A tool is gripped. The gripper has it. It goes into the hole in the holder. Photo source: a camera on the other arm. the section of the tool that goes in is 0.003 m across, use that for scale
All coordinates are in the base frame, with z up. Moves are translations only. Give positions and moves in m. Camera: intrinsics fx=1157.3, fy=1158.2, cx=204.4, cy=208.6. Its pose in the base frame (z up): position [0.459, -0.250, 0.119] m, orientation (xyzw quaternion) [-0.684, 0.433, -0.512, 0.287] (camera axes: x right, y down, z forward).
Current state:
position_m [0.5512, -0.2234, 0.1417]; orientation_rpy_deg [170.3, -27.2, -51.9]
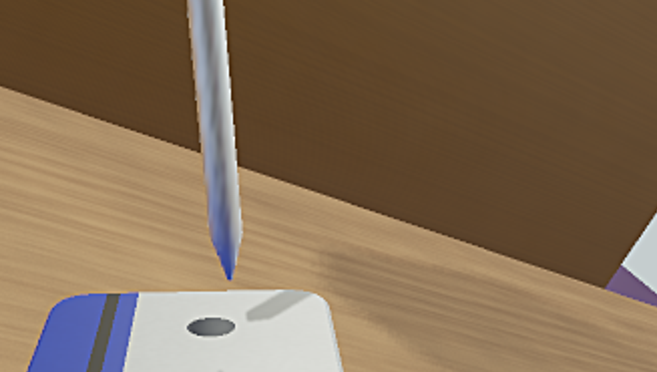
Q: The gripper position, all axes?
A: [0.5512, -0.2234, 0.1417]
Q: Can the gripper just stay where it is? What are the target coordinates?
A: [0.5512, -0.2234, 0.1417]
